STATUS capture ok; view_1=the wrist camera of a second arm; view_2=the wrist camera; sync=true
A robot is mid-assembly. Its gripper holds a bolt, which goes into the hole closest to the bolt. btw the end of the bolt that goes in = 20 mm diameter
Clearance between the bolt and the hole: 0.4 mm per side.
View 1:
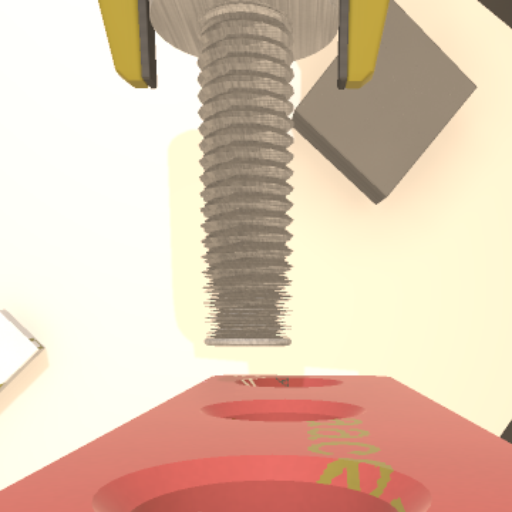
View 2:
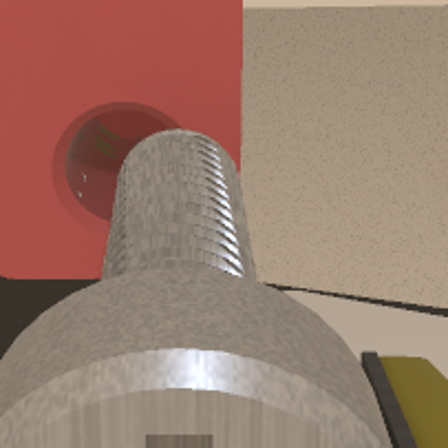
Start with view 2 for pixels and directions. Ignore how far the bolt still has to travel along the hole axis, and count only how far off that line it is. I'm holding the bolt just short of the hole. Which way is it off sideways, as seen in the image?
Right.
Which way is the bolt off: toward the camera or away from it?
Toward the camera, 2 mm.
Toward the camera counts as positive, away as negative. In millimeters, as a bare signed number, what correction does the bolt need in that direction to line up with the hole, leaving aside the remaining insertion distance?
-2
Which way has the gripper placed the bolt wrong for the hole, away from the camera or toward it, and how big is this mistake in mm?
Toward the camera, 2 mm.
